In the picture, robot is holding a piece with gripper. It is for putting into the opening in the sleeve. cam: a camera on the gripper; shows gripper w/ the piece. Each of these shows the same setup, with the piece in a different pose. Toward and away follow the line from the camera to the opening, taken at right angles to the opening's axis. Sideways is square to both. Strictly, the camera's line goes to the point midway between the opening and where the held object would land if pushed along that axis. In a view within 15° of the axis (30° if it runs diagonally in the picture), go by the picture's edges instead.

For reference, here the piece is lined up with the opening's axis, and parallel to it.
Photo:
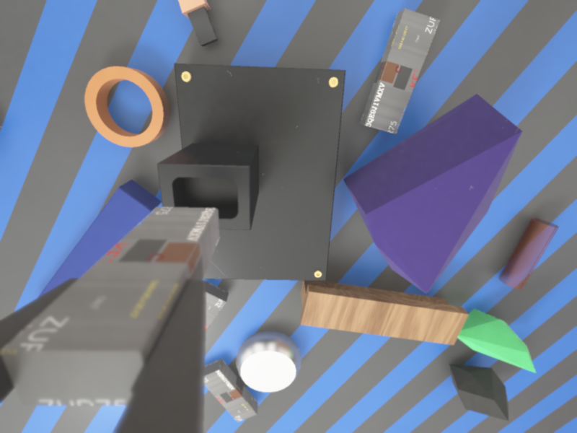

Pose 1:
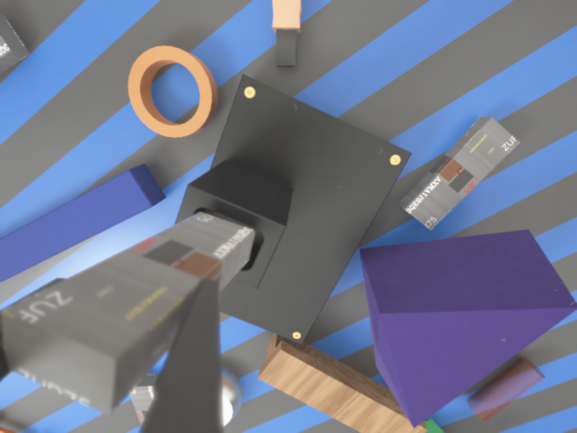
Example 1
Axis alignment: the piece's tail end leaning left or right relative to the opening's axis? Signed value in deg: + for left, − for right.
10
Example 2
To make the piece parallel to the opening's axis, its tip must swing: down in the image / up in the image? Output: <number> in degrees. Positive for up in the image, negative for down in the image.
4
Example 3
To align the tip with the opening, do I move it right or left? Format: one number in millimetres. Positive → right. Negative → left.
-1.6

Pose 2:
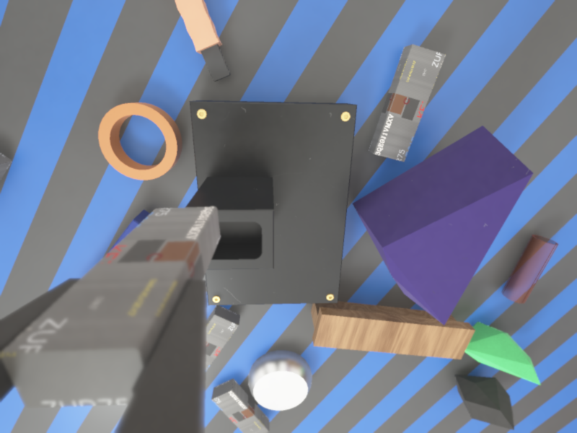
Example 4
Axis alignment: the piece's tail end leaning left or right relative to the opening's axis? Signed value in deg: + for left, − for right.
2
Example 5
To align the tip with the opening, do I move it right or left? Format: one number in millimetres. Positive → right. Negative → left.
15.1

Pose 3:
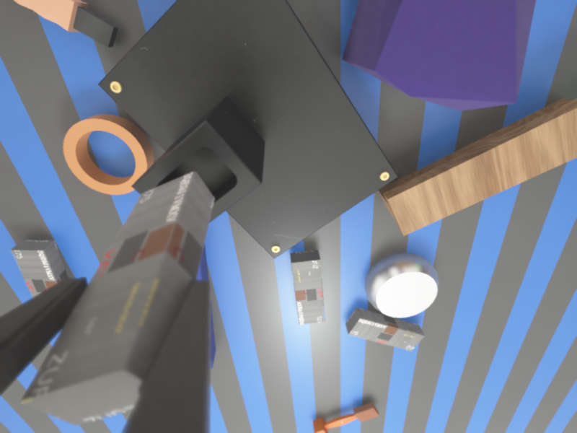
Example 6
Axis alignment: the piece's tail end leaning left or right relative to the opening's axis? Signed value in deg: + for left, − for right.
-5
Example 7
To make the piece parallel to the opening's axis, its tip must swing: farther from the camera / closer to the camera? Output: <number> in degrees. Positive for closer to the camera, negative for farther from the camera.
-6
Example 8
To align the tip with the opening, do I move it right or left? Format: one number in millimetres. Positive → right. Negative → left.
3.0

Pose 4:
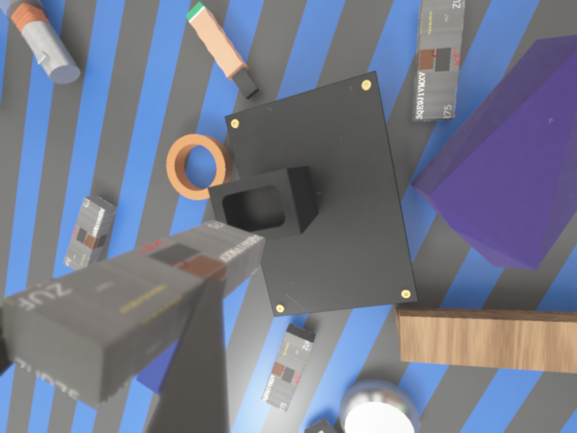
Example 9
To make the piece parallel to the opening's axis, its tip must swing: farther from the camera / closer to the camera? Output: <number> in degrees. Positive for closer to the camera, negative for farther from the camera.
-5
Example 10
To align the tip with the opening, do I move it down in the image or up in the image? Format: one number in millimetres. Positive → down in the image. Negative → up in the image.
-7.1

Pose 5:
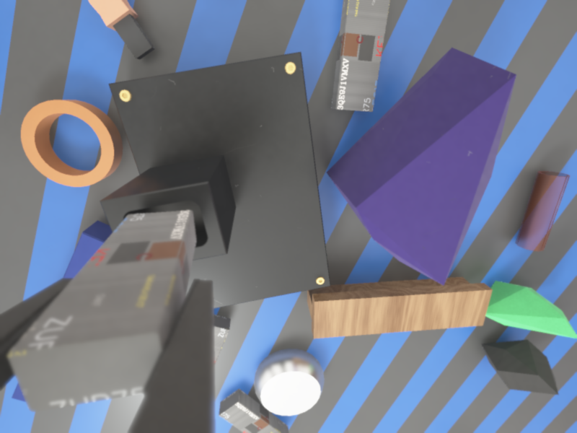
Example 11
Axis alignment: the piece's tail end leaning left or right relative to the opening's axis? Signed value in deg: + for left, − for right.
-6
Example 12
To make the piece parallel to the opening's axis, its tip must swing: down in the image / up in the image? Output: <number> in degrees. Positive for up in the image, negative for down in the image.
1
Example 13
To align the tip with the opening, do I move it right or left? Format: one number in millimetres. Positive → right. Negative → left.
-0.5

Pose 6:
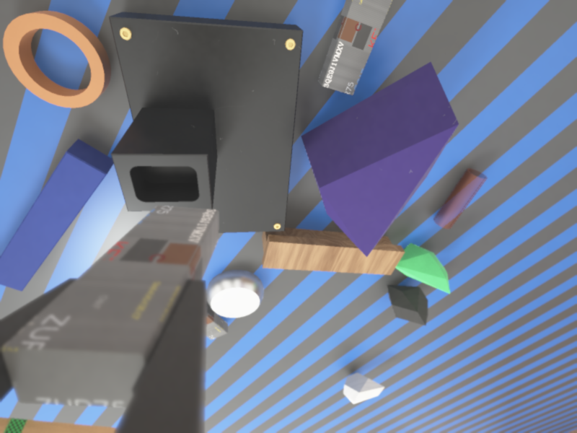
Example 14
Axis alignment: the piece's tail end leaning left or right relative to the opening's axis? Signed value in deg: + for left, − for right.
12
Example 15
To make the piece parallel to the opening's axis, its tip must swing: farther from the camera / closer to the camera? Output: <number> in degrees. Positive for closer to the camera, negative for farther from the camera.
13
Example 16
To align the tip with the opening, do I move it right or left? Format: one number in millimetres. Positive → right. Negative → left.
-9.8

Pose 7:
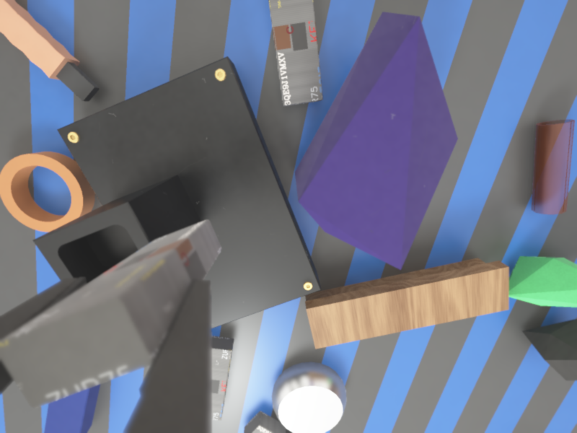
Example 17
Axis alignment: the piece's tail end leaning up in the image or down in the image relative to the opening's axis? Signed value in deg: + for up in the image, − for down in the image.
5
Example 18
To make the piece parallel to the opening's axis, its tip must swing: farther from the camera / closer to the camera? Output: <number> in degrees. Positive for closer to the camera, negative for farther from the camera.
5
